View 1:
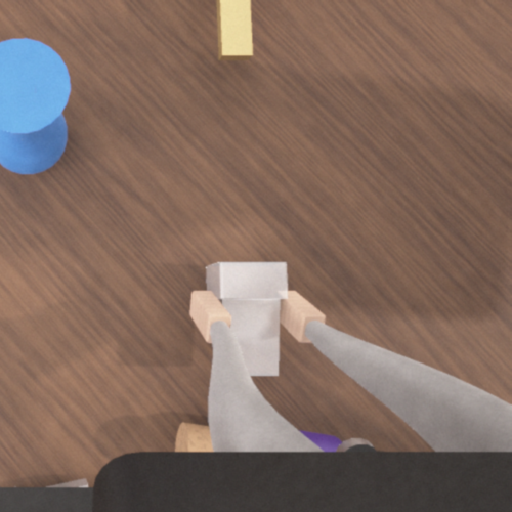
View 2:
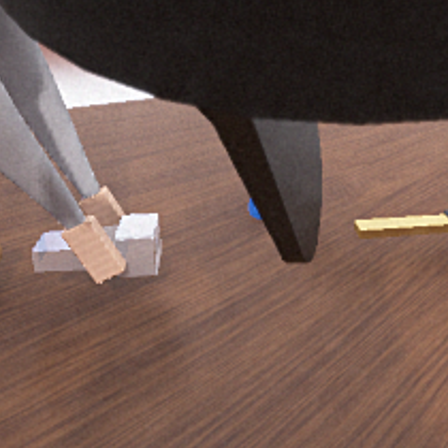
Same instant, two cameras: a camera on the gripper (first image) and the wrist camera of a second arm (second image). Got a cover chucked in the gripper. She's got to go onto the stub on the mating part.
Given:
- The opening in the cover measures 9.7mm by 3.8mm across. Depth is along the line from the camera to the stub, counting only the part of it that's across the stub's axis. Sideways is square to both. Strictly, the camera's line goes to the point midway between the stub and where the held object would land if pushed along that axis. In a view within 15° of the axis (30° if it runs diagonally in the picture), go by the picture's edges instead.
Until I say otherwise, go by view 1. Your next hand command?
It's lined up and straight, so guide it straight on.

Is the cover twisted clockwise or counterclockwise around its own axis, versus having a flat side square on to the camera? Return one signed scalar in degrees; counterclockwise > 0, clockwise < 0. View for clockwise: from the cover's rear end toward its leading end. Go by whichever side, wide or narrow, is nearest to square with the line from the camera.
-21

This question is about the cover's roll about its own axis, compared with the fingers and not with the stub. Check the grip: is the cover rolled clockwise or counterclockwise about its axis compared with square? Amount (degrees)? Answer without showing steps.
0°
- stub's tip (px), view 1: (235,57)
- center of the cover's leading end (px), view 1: (244,264)
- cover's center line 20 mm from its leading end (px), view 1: (247,332)
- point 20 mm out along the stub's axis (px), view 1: (238,119)
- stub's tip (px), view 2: (357,229)
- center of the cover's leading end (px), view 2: (157,243)
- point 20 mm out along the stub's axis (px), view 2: (300,233)
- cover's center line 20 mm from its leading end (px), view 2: (85,248)
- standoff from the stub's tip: 64.5 mm
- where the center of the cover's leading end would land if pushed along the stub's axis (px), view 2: (357,229)
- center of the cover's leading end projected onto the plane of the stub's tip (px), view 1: (235,57)

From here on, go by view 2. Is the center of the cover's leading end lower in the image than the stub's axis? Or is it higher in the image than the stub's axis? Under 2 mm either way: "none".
none
